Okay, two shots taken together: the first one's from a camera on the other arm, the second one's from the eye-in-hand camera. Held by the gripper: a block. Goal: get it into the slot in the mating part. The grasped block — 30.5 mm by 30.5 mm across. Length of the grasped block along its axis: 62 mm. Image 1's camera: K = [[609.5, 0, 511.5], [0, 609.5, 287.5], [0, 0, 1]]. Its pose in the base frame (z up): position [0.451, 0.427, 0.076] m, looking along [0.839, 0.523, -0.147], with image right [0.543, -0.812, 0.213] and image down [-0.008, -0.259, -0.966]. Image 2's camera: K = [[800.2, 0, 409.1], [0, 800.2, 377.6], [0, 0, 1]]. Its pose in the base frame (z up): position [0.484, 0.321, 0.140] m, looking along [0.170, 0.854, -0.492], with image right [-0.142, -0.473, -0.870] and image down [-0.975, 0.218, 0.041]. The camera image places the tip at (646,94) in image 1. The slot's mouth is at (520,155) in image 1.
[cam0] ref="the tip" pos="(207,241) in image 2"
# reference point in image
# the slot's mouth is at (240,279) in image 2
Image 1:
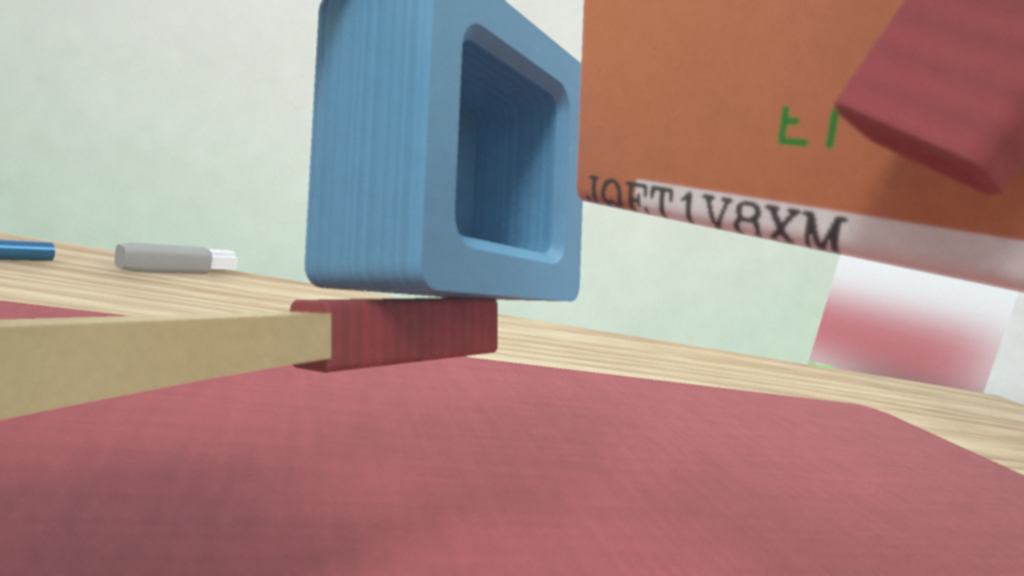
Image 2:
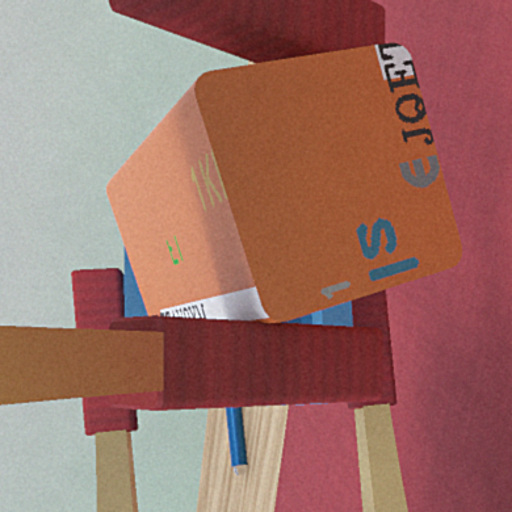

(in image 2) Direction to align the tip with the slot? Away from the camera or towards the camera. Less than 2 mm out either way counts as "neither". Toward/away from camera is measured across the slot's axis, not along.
neither
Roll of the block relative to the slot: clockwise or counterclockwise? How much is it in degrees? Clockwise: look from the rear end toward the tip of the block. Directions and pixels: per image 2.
Counterclockwise, 19°
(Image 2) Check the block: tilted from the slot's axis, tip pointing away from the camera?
Yes
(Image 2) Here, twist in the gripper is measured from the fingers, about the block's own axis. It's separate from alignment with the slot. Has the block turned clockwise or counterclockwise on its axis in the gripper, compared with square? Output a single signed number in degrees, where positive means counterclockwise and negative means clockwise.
19
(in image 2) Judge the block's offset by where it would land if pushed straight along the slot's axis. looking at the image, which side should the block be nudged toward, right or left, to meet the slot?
right
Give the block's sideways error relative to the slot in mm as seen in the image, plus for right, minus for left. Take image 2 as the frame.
-7.3 mm
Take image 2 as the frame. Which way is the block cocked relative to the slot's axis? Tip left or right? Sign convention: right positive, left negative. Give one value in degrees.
-16
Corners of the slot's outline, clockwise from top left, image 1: (470,30), (566,96), (560,255), (461,233)
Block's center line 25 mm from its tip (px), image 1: (807,100)
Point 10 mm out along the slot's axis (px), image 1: (571,149)
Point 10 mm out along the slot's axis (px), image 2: (242,264)
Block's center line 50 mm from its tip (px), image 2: (304,194)
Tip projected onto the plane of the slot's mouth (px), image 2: (207,277)
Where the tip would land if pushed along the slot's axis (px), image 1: (523,115)
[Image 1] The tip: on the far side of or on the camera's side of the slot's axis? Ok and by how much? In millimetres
Far side, 2.8 mm
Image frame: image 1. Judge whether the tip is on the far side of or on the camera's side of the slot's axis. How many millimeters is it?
Far side, 2.8 mm
